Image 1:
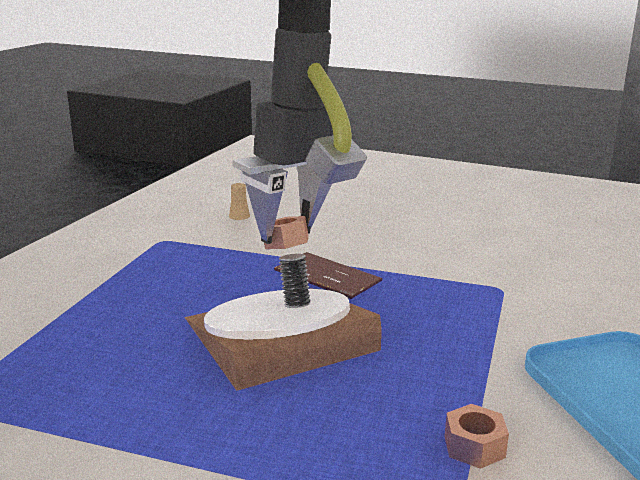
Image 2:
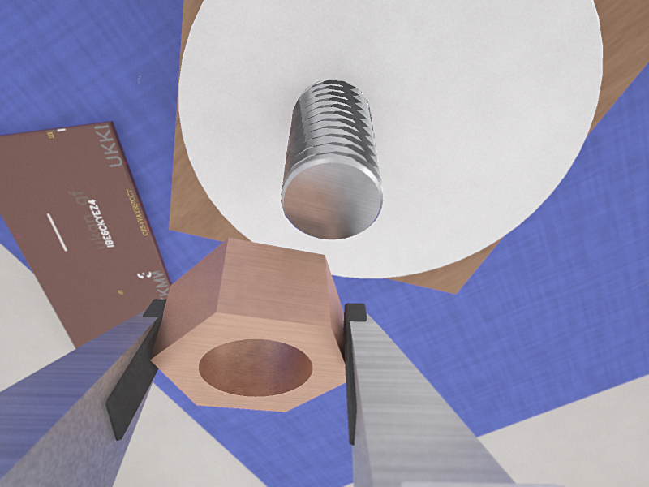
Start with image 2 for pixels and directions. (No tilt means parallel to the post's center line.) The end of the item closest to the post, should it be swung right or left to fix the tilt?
It should be swung right.
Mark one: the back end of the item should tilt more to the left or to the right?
left
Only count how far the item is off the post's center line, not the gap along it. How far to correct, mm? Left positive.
-14.7 mm
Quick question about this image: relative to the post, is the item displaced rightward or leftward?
It's displaced leftward.
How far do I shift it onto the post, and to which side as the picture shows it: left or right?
14.7 mm to the right
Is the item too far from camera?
Yes
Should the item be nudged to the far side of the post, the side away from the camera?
No
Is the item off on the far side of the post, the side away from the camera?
Yes
